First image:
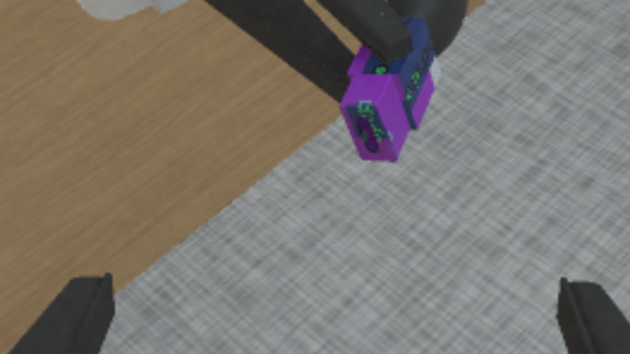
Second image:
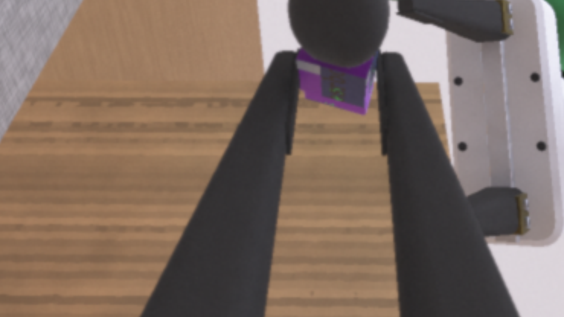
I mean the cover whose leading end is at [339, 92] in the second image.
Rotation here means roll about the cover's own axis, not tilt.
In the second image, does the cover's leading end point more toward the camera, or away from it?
away

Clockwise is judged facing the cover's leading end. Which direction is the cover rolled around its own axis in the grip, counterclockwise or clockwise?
counterclockwise

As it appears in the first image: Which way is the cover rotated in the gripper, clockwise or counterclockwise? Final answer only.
counterclockwise

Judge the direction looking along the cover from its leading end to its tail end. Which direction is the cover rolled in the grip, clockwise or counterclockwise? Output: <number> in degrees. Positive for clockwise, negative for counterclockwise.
-15.9
